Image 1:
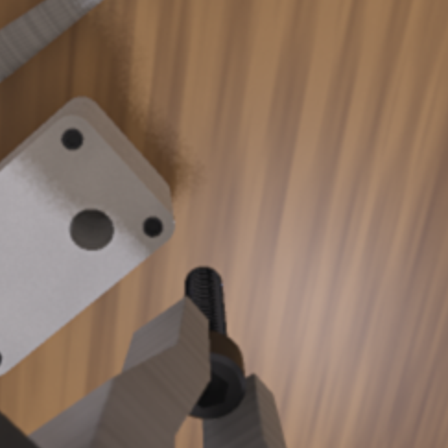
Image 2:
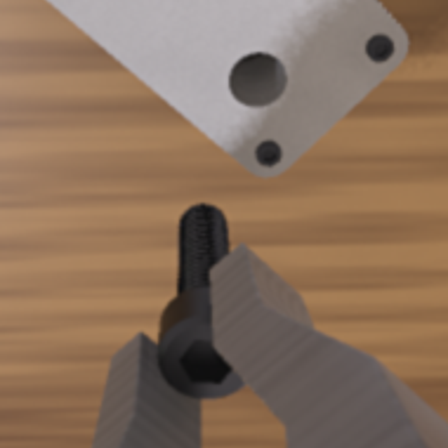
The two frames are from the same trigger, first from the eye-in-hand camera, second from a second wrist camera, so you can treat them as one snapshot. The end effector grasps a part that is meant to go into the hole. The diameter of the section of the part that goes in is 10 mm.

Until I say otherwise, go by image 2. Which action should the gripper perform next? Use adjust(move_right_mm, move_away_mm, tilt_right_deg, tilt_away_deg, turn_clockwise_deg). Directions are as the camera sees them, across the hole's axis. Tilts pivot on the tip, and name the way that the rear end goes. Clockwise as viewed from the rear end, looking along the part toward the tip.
adjust(16.5, -26.6, 2, 4, 0)
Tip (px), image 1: (203, 282)
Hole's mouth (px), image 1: (91, 230)
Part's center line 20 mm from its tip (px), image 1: (204, 320)
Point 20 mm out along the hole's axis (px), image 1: (86, 259)
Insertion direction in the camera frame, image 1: [-0.07, -0.34, 0.94]
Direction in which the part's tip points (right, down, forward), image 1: [0.00, -0.38, 0.92]
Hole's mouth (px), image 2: (257, 80)
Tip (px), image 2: (203, 224)
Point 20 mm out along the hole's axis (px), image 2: (272, 122)
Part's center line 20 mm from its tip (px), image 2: (204, 273)
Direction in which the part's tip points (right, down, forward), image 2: [0.00, -0.38, 0.92]
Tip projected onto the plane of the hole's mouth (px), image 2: (202, 216)
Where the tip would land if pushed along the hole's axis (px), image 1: (202, 277)
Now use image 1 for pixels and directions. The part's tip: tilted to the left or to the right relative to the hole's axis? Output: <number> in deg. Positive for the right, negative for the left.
4
